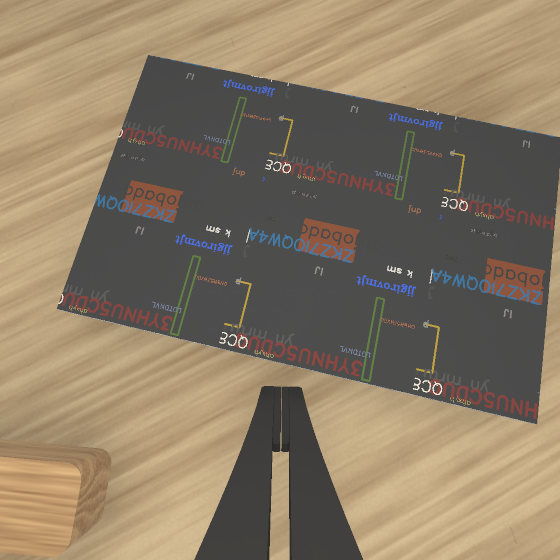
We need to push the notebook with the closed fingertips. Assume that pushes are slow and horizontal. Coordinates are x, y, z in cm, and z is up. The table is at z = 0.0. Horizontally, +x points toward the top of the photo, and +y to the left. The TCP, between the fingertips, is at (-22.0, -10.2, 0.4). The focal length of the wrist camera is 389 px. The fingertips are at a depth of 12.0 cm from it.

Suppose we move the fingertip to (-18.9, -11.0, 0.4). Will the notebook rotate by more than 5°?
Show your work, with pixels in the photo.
The push goes from (281, 390) to (306, 292).
In the photo, it goes mostly up.
The center of mass is at (319, 226).
The push's line passes through the center of mass.
Pushing up, through the center of mass, slides it with almost no turn.
Answer: No.
